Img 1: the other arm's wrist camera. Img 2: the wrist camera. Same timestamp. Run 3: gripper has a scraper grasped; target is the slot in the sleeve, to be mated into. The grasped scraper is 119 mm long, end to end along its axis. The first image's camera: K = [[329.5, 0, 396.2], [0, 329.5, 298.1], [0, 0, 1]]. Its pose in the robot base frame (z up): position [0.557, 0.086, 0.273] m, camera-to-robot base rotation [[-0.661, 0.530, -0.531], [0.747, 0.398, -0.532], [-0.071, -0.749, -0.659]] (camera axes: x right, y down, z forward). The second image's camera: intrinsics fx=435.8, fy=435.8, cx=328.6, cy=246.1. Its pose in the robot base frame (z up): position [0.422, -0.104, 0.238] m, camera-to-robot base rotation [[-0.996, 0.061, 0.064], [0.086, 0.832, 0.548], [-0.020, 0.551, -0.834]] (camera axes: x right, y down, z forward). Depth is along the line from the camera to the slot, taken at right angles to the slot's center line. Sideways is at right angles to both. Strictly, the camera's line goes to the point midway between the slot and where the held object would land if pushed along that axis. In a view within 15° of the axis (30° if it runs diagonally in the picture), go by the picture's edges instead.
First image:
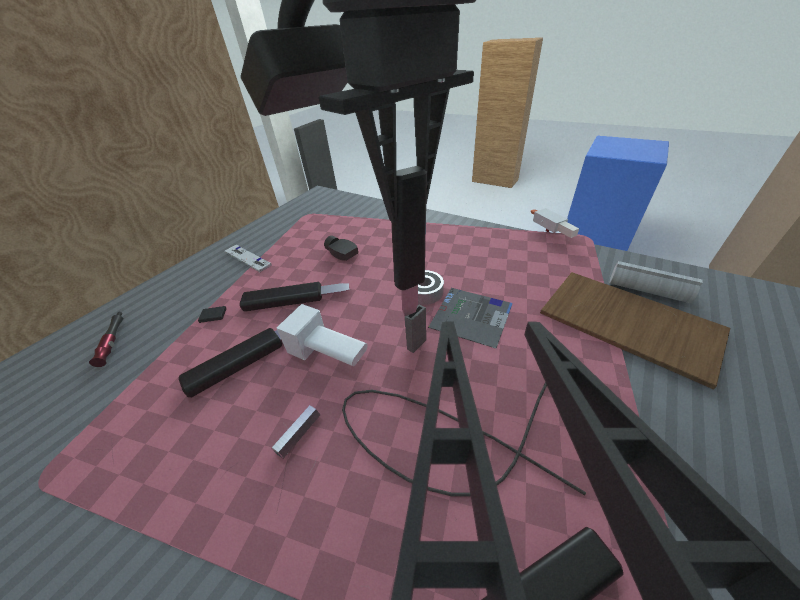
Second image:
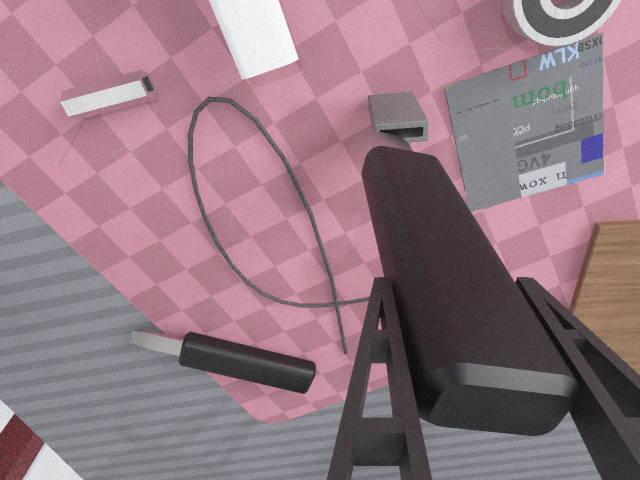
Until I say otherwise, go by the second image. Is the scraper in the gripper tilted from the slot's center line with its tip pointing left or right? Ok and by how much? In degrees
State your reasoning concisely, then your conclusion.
Tip at [385, 134]
50 mm back along its center line: [411, 195]
If it were straight, that would be at [402, 195]
The difference has a component of 8.7 px right
At about 3.71 px/mm, that's 8.7 / 3.71 = 2.3 mm
Its rear end leans asin(2.3 / 50) = 3° that way, so its tip points left
Final answer: 3° left
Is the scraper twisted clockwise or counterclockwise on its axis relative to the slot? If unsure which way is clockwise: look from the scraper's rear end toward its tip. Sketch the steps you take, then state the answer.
Across its tip, its midline runs from [371, 131] to [399, 137]
Matched to the slot, that would run from [371, 135] to [400, 133]
So it's rolled about 17° clockwise
Final answer: clockwise
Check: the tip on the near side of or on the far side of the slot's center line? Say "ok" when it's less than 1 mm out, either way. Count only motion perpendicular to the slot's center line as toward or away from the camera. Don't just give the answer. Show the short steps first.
The second image: tip at [385, 134], slot at [401, 133]
The first image: tip at [410, 314], slot at [415, 312]
Let g be the gap along the axis, d the offset away from the second image's camera, and s the offset to the right in the second image
s ≈ -5.6 mm
In the second image it looks -1.8 mm out along the axis: 0.35 g + 0.94 d + 0.04 s = -1.8
In the first image it looks -1.5 mm out along the axis: 0.72 g - 0.29 d + 0.63 s = -1.5
Solving: g = 1.9 mm, d = -2.4 mm
Final answer: near side
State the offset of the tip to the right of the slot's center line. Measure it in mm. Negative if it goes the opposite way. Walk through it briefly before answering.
Tip at [385, 134], slot at [401, 133]
Gap along the axis ≈ 1.9 mm
Pushed straight in, it lands at [385, 132]
Its miss has a component of 15.3 px left
Scale that way ≈ 2.74 px/mm
Offset = 15.3 / 2.74 = 5.6 mm
Final answer: -5.6
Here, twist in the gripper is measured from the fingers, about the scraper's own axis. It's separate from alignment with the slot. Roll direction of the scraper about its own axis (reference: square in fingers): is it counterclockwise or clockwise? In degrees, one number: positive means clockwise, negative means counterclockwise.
12
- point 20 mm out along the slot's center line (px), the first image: [414, 294]
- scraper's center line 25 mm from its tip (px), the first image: [409, 290]
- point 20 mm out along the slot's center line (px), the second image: [408, 153]
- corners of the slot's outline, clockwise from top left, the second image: [380, 130], [423, 126], [423, 136], [380, 139]
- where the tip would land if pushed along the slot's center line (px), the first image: [410, 315]
